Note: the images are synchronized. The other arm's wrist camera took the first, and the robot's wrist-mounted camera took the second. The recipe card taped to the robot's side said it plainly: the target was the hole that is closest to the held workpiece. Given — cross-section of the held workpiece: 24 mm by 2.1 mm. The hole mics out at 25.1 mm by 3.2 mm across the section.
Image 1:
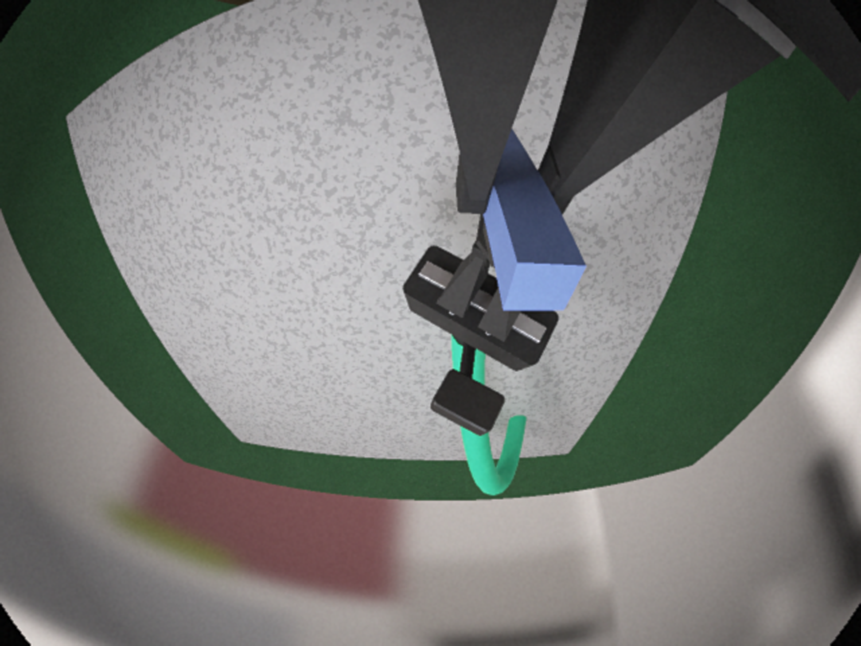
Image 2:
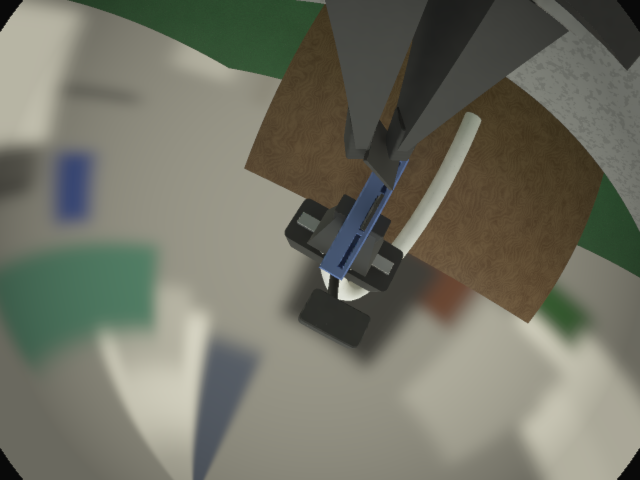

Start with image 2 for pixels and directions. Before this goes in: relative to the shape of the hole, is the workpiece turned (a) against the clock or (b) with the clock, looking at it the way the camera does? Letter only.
a

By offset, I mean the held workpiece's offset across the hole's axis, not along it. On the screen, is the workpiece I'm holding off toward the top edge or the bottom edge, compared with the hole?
bottom

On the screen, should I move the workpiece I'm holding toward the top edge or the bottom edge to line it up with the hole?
top

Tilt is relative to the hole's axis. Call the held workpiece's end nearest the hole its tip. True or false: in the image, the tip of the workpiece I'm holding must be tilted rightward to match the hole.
False

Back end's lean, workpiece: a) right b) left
b

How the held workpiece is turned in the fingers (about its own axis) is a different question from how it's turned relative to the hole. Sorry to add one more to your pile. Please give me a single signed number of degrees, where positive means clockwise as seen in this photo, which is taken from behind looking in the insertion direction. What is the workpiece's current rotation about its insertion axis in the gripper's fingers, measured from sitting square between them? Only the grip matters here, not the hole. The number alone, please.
24

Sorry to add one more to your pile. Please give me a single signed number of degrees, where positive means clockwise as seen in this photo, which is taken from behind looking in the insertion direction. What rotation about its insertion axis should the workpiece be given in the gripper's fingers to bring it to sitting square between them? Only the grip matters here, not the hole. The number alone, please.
-24

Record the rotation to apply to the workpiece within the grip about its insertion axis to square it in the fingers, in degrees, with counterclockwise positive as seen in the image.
+24°

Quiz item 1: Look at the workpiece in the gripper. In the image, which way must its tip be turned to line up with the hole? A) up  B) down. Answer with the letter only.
A

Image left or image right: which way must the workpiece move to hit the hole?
Image right

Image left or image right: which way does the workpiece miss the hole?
Image left
